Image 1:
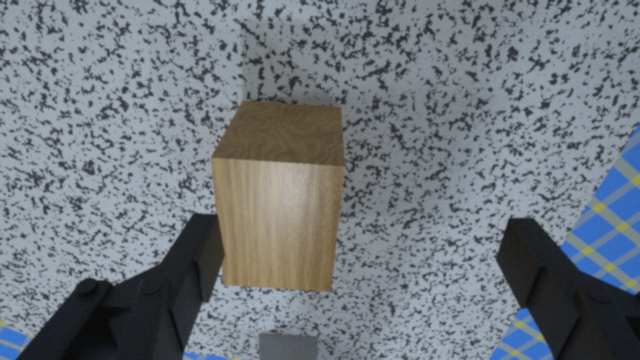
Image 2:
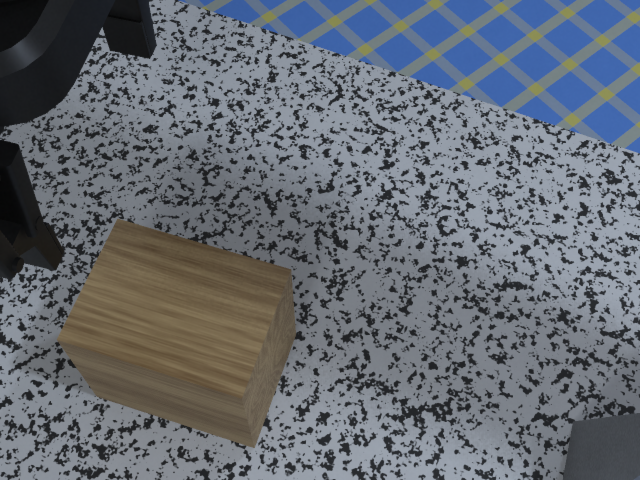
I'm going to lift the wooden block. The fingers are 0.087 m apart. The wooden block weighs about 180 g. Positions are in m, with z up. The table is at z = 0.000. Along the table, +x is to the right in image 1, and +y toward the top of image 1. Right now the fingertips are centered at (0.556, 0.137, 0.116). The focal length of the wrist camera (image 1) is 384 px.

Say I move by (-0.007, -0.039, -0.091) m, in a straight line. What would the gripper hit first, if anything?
The wooden block

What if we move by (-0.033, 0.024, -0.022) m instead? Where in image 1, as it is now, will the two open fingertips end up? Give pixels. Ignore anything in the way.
(128, 133) and (391, 135)

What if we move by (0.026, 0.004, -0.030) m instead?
(308, 175) and (544, 178)

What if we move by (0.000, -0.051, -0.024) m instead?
(250, 288) and (451, 291)

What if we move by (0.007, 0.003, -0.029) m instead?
(259, 179) and (493, 182)

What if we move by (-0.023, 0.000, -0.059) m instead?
(203, 148) and (399, 150)

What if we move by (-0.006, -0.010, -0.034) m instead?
(231, 200) and (448, 203)

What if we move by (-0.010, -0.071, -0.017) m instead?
(229, 332) and (423, 336)

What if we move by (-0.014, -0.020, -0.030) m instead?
(213, 224) and (427, 227)
